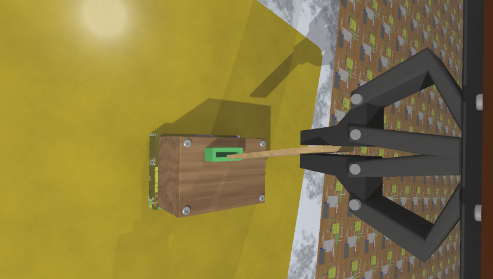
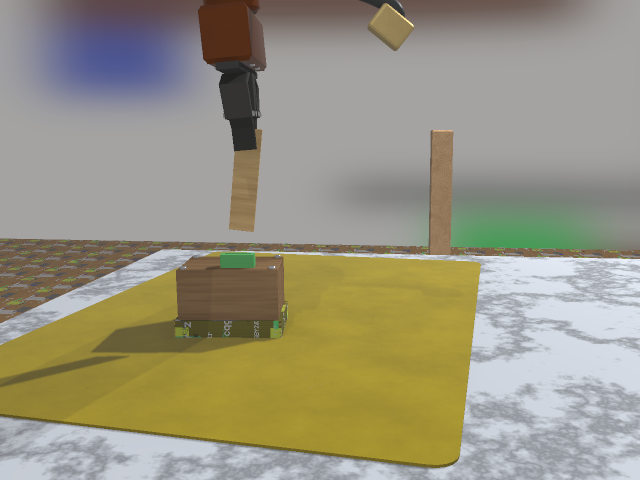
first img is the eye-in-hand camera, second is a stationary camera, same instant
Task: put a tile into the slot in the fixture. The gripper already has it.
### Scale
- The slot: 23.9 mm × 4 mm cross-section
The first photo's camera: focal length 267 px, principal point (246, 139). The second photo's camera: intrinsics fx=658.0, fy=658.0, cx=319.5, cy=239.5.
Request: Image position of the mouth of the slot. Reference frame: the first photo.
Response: (228, 154)
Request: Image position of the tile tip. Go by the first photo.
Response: (239, 156)
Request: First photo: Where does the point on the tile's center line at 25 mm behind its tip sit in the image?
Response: (258, 155)
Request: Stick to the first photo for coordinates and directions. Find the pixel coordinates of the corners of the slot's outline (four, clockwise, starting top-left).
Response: (216, 152), (239, 151), (239, 156), (216, 157)
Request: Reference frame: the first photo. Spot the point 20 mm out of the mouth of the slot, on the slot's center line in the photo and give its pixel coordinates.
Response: (242, 155)
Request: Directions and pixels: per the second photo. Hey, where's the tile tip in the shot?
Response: (241, 230)
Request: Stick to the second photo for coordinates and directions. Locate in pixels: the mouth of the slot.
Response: (237, 253)
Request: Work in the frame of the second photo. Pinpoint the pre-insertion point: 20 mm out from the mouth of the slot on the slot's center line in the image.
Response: (237, 232)
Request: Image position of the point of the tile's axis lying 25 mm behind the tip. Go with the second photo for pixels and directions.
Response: (243, 203)
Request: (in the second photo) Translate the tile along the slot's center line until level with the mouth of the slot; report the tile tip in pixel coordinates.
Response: (242, 253)
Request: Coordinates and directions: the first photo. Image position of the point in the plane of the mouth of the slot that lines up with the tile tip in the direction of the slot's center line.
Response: (224, 155)
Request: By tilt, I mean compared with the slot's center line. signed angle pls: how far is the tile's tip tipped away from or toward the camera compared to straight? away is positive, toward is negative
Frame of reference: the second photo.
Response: +7°
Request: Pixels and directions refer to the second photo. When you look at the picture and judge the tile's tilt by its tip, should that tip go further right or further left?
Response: The tip should go further right.
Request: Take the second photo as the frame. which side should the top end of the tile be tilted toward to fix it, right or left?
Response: left
